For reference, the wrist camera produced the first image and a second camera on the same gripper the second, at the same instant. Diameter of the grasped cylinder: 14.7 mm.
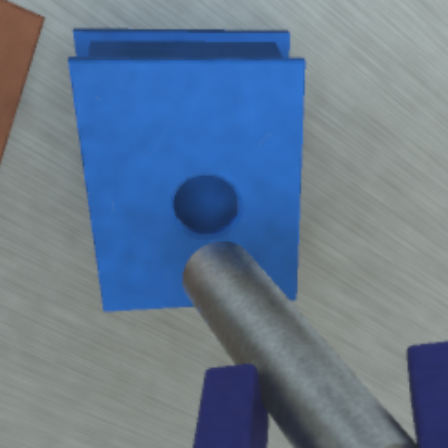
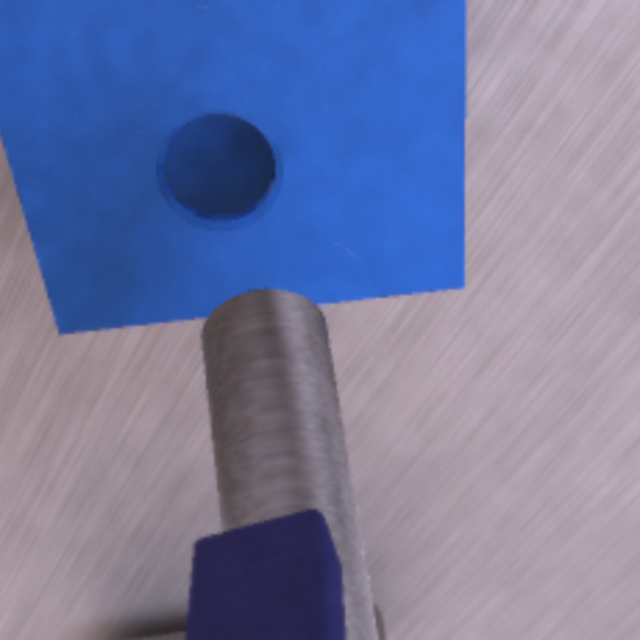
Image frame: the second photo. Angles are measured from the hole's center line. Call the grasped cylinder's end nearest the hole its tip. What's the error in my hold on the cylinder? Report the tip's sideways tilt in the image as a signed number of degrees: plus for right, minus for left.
-4°
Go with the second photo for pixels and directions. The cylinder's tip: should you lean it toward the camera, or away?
away
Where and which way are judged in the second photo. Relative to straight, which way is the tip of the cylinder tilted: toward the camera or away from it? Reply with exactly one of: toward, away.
toward
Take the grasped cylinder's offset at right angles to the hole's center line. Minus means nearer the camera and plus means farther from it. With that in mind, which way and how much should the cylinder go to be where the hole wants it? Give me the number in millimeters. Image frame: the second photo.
+2 mm
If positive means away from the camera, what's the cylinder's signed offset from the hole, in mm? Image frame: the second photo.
-2 mm
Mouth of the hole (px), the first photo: (206, 207)
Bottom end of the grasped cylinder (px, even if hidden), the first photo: (214, 270)
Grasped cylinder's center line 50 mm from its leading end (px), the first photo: (327, 413)
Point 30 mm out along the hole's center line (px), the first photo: (218, 271)
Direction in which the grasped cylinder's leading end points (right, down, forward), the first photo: [-0.45, -0.55, 0.70]
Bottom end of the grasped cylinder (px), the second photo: (262, 321)
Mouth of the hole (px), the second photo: (220, 173)
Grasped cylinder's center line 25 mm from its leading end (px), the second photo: (286, 501)
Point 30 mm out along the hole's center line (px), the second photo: (223, 297)
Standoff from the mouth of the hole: 38 mm
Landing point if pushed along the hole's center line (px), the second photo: (252, 160)
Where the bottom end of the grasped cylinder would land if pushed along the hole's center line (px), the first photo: (200, 189)
